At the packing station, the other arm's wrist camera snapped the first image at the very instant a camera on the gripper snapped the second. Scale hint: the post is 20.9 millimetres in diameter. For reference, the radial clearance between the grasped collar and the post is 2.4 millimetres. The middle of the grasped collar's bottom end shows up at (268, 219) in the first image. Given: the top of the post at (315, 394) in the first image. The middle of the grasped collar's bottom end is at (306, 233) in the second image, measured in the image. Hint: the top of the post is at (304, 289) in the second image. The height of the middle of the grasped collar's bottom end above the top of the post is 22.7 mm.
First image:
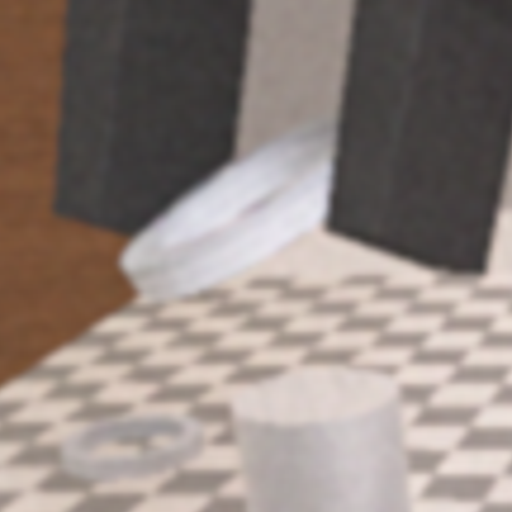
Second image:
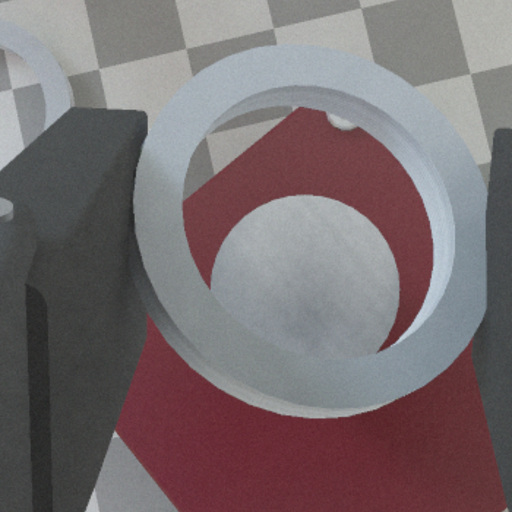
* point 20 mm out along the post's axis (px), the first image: (294, 233)
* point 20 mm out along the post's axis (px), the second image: (304, 282)
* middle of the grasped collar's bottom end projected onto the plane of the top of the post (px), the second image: (306, 249)
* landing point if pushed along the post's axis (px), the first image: (294, 406)

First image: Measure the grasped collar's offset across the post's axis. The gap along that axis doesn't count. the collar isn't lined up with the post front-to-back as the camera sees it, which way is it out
forward, toward the camera

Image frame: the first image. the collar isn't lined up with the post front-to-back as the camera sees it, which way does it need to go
back, away from the camera

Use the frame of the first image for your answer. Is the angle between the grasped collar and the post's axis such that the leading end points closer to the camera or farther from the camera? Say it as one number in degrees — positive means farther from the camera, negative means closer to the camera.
0.7

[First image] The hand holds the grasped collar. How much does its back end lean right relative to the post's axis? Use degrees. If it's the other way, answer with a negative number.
-24.7

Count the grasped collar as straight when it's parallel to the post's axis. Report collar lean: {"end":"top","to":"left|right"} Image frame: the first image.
{"end":"top","to":"left"}
